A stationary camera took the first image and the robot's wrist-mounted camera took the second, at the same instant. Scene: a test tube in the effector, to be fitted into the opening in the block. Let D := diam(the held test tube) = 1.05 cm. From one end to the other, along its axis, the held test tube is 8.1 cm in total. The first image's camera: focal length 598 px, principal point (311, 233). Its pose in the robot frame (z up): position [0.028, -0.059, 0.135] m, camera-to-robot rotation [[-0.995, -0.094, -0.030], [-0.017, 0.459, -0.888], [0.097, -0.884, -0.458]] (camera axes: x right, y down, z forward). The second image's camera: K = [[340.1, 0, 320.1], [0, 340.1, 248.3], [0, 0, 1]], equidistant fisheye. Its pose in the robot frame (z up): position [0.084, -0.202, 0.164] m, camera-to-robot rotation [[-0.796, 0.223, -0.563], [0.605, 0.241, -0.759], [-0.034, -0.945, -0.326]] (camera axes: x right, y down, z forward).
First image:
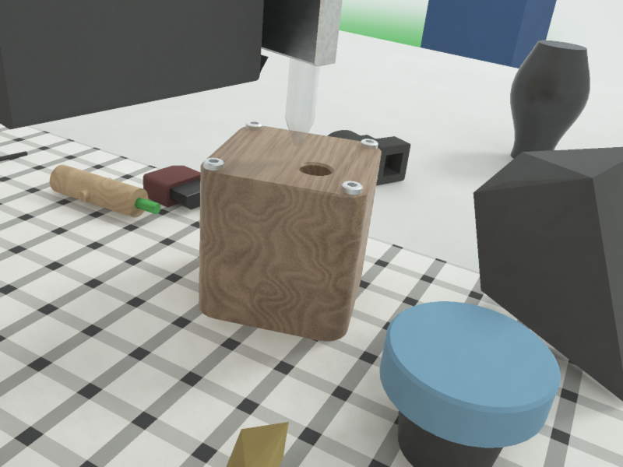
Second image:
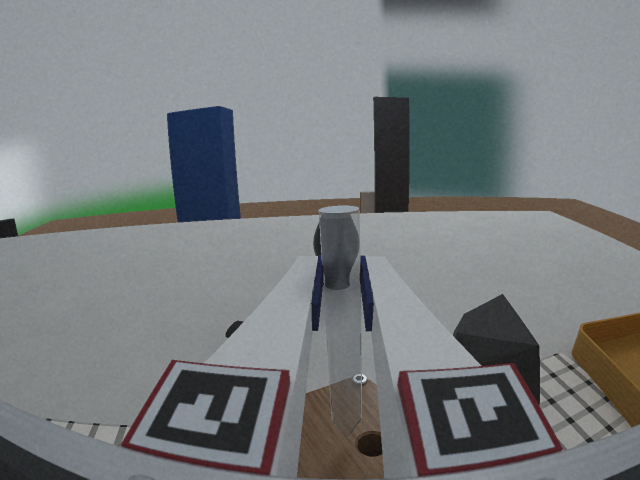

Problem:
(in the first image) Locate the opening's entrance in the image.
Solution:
(315, 168)
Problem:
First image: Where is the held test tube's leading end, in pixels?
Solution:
(297, 145)
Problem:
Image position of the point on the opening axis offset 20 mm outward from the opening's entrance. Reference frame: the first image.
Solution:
(321, 113)
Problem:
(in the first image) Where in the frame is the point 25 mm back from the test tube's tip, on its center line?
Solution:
(304, 74)
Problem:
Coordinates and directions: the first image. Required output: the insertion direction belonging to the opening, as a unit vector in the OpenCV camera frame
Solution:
[-0.10, 0.88, 0.46]
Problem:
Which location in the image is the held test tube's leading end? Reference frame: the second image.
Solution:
(346, 434)
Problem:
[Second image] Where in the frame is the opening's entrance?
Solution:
(372, 443)
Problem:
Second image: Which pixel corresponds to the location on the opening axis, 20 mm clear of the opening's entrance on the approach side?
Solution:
(376, 408)
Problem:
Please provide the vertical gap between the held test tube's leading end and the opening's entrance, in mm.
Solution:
5.8 mm
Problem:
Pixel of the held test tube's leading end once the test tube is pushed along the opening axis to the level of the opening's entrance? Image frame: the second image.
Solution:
(346, 443)
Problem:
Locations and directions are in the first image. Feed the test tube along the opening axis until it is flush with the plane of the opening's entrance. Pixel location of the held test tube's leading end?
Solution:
(295, 160)
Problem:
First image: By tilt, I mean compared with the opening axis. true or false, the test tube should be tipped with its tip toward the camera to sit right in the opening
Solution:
false
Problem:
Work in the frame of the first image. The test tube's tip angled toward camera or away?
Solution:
toward
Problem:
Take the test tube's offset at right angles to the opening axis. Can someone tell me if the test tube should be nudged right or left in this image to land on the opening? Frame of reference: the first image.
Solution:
It should be nudged right.
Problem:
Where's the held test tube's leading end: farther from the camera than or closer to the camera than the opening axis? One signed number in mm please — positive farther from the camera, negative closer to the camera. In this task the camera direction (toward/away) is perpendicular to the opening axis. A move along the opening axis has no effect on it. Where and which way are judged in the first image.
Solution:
6.3
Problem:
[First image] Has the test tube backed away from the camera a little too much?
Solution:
Yes
